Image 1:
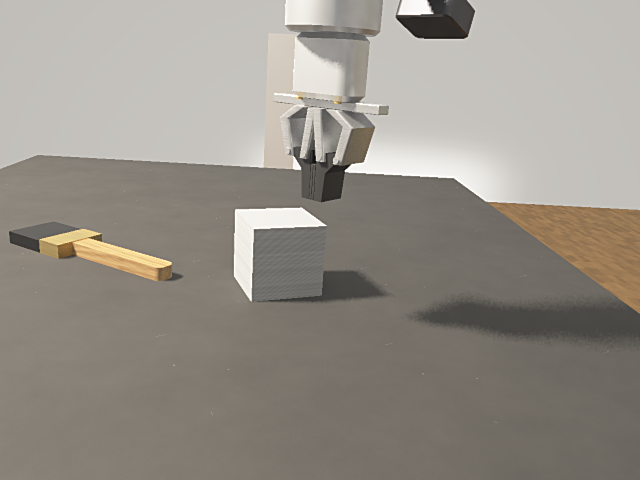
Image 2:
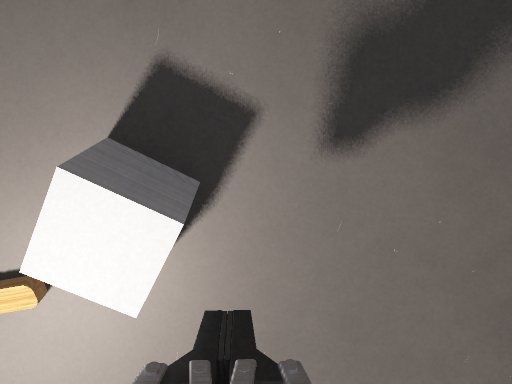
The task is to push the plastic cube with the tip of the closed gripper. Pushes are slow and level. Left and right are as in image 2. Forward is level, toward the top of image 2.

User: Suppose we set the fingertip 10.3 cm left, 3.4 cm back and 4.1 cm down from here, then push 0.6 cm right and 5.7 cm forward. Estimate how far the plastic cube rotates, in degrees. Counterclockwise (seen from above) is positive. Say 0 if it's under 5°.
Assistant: -34
